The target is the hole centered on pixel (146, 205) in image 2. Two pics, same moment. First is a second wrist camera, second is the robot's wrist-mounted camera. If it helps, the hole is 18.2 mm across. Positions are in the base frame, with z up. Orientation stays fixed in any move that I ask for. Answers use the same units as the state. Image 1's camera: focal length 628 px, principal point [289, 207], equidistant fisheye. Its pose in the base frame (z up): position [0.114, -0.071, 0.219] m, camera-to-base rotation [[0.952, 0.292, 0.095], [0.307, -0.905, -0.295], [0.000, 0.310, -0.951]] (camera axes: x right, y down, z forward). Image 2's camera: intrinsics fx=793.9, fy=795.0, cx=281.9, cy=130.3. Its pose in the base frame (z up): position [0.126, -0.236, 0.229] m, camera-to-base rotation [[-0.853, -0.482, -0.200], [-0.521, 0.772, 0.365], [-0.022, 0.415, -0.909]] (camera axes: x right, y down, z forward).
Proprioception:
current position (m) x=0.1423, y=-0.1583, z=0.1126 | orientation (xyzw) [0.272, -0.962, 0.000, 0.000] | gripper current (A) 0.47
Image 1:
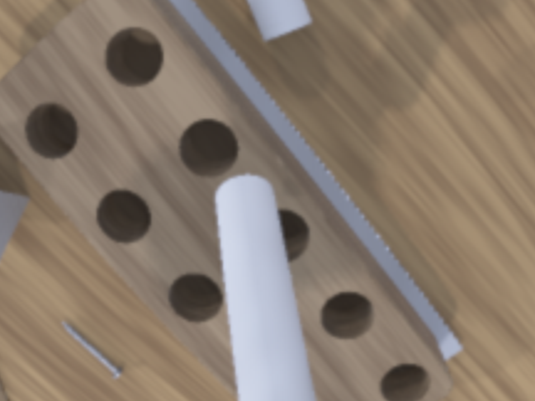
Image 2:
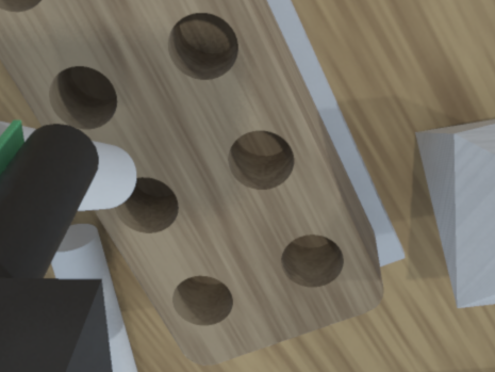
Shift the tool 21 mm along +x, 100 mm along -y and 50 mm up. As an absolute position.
x=0.1633, y=-0.2583, z=0.1626
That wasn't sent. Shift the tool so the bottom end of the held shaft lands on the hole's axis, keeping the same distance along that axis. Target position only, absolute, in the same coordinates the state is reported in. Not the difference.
x=0.1277, y=-0.1502, z=0.1126
